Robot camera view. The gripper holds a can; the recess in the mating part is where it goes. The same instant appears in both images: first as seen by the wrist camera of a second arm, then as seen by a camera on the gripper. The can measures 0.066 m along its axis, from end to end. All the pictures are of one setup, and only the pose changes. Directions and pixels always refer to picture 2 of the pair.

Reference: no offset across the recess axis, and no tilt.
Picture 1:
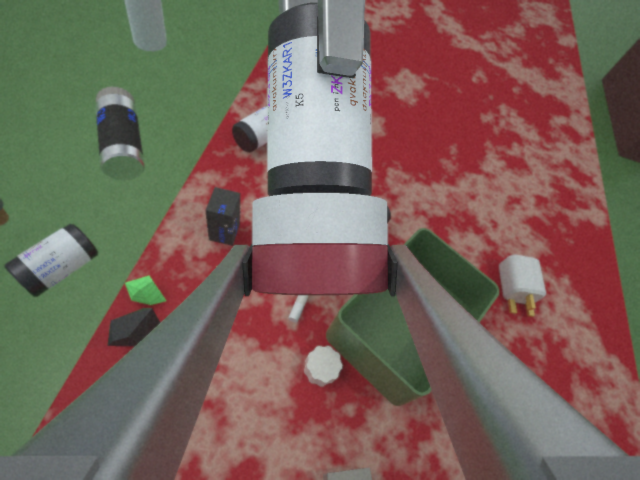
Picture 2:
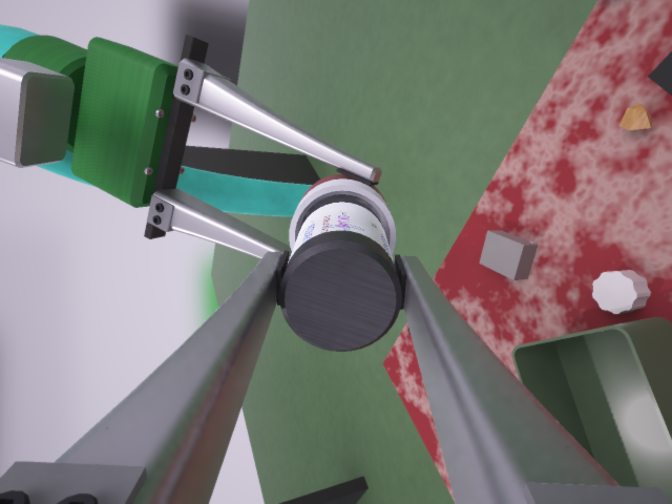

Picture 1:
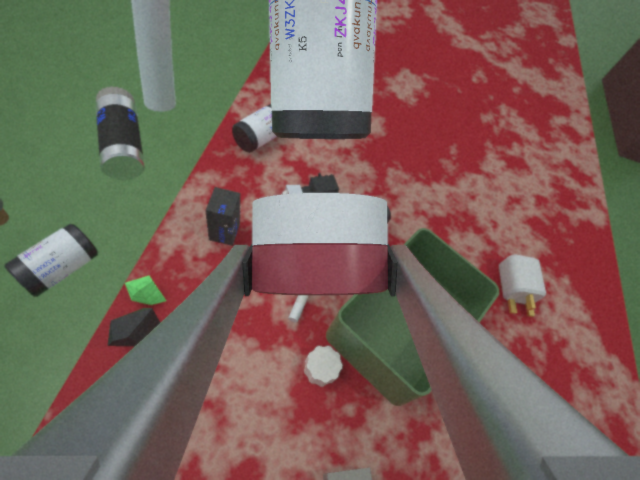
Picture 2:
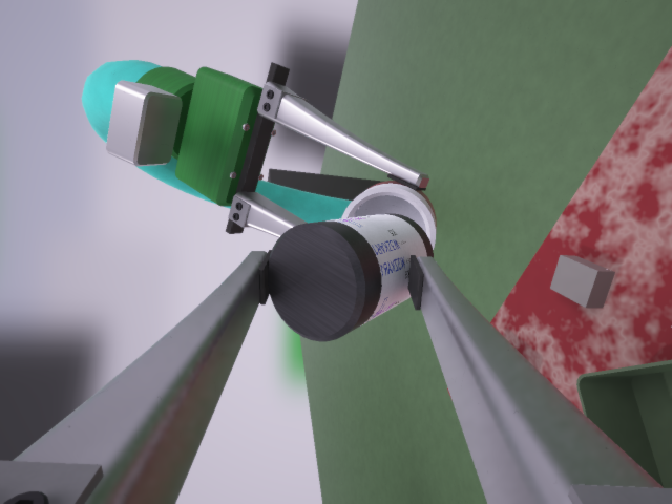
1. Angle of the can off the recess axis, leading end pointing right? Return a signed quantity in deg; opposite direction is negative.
+19
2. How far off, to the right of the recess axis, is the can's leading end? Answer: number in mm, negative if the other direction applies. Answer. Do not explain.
+6.8
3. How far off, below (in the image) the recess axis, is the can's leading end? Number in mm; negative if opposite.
+3.3
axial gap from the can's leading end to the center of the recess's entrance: 28.2 mm

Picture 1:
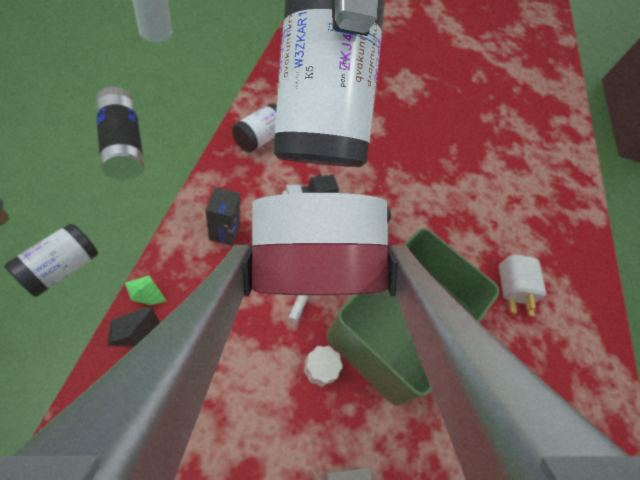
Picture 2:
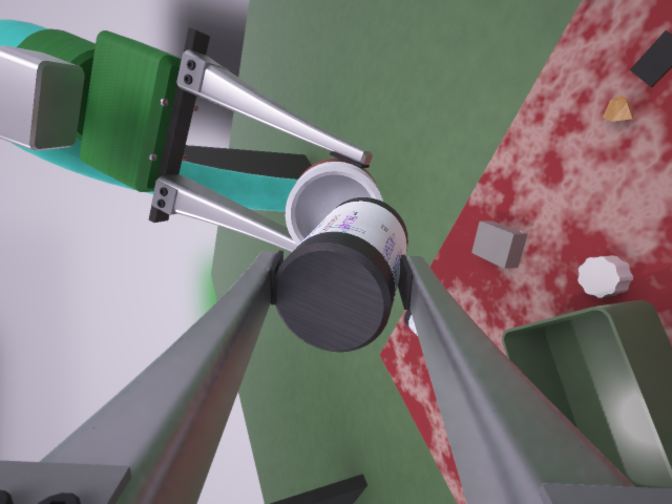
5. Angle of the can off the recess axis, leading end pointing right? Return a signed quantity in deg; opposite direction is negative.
+13
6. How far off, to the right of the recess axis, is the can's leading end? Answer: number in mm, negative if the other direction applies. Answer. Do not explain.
+14.8
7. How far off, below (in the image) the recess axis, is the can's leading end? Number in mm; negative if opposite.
+5.3
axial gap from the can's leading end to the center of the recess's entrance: 19.8 mm

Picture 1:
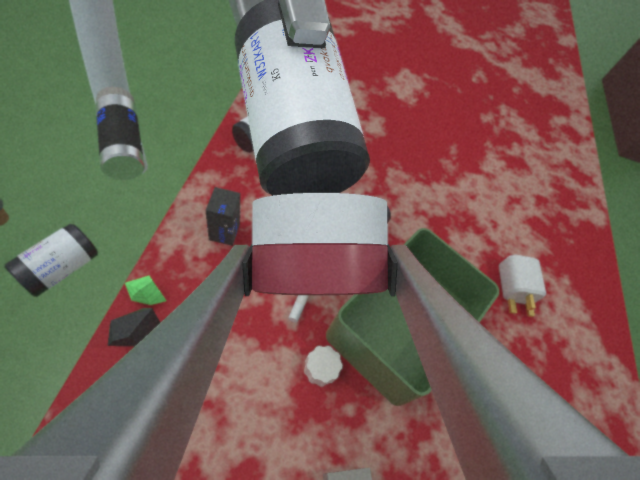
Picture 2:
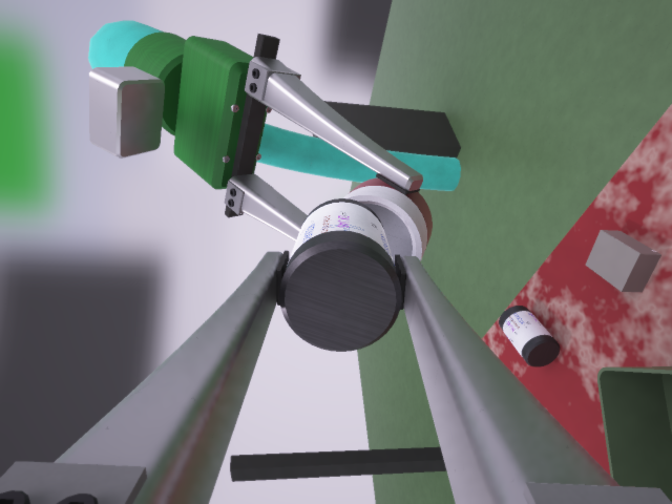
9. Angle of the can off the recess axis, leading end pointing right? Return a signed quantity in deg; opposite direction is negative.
-19
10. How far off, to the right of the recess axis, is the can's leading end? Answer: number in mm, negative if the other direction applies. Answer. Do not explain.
-11.0
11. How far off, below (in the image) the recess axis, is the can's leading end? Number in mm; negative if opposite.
-4.8
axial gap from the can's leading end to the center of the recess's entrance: 7.3 mm
